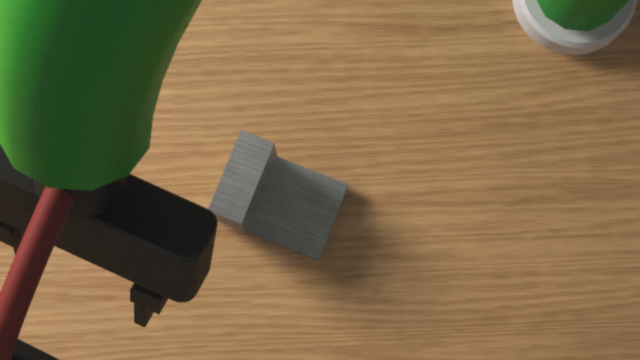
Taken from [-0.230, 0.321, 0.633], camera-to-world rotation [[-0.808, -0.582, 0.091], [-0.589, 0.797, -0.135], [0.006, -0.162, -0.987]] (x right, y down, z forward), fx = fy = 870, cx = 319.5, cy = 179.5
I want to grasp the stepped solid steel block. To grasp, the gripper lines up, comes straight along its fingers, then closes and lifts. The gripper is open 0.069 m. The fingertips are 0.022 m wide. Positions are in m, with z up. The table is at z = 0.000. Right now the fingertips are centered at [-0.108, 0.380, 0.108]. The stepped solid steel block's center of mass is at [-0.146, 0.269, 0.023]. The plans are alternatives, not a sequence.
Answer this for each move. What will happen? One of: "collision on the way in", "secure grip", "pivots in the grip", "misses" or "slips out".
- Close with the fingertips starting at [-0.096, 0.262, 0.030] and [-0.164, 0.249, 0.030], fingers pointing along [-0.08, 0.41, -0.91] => secure grip
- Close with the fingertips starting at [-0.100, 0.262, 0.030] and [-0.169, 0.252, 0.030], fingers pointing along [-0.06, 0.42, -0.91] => secure grip
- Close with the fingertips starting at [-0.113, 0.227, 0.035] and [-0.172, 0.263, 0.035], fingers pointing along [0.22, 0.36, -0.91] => slips out
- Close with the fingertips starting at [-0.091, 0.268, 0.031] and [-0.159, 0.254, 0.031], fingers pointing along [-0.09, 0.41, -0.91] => secure grip
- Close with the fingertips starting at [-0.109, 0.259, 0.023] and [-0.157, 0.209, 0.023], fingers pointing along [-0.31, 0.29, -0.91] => slips out
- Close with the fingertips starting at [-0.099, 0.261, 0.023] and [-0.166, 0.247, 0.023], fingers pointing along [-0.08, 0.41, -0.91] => secure grip
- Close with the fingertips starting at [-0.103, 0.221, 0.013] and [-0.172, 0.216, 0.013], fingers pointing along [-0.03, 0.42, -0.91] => misses
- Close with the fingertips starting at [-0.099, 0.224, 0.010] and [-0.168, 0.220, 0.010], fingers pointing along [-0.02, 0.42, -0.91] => misses
